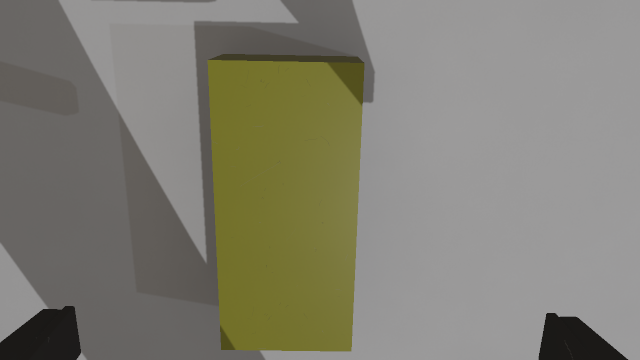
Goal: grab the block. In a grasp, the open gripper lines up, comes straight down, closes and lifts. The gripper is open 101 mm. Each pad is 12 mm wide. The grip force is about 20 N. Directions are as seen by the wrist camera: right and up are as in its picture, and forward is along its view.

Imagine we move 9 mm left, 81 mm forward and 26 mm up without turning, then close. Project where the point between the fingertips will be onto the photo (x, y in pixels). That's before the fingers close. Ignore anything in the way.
[292, 198]

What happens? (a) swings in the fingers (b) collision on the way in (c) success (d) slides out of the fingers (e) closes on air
c
